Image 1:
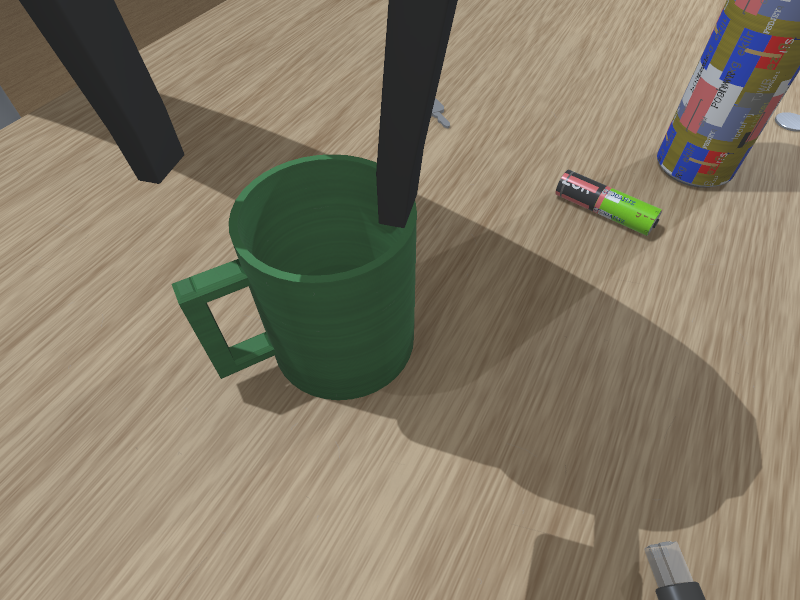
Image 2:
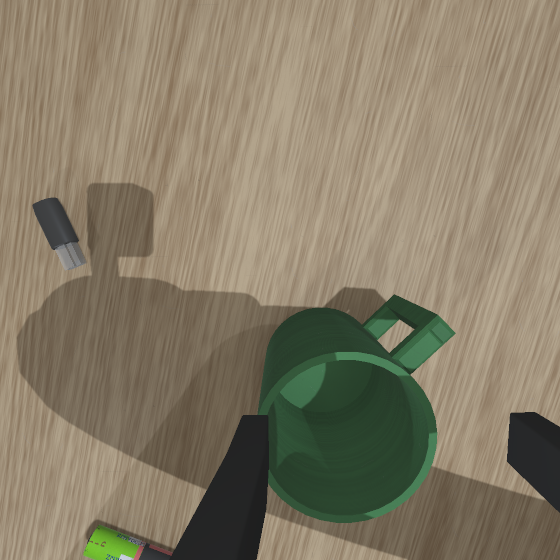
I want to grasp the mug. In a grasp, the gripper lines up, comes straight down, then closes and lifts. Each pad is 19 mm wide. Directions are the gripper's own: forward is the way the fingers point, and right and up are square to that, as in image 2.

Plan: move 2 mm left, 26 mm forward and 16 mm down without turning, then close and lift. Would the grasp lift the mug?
No.
